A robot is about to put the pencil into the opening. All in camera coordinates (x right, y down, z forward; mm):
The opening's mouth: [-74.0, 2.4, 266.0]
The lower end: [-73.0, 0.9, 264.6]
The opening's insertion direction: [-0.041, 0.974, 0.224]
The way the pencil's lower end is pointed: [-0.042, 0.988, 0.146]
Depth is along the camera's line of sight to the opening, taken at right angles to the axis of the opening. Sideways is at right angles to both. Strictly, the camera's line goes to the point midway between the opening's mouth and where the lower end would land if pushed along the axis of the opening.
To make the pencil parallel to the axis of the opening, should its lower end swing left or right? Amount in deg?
right, 1°
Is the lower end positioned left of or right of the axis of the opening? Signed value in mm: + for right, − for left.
+0.7
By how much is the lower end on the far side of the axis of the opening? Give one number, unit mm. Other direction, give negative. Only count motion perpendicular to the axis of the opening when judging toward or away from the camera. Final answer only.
-1.3
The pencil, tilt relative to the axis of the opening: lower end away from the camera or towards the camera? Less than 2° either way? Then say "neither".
towards
